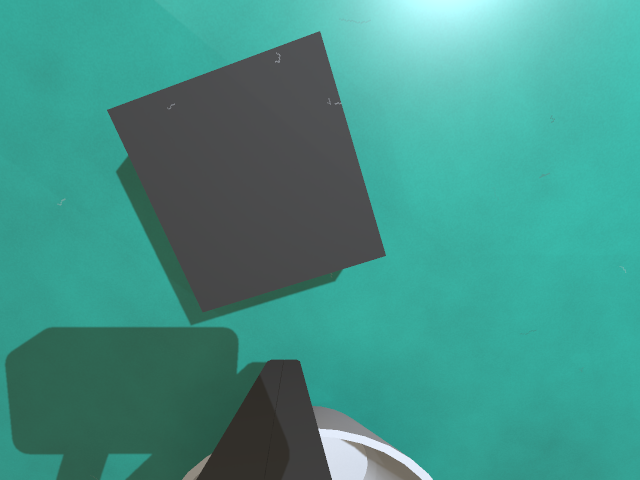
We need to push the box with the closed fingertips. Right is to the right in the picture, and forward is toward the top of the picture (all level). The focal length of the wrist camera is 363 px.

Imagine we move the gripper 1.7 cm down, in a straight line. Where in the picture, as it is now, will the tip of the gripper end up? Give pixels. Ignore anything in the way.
[287, 339]

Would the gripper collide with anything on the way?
No

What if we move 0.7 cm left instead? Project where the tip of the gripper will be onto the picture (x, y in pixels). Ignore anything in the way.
[266, 363]

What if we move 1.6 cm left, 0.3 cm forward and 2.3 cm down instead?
[252, 325]

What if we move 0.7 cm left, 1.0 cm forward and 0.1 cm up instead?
[265, 341]

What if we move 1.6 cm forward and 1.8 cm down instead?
[286, 304]

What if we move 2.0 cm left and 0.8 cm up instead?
[227, 377]
